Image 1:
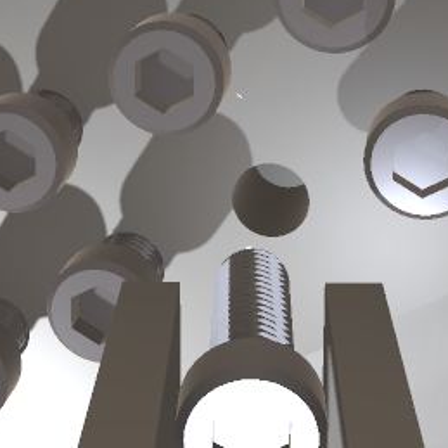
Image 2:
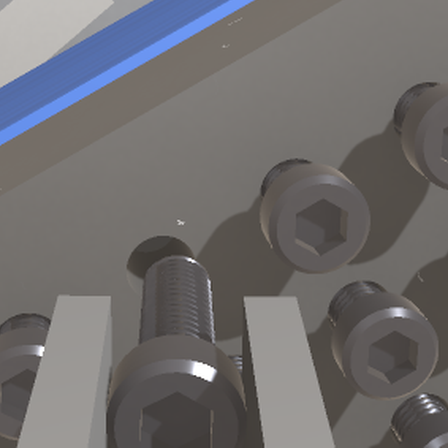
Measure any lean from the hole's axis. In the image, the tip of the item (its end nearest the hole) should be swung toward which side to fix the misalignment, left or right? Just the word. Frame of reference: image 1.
right
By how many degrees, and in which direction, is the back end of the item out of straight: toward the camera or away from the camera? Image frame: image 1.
3°, toward the camera
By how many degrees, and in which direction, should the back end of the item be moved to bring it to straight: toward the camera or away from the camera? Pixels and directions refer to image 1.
3°, away from the camera
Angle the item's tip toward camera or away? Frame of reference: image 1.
toward
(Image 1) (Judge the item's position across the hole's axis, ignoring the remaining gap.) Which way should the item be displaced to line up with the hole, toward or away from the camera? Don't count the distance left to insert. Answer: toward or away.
toward
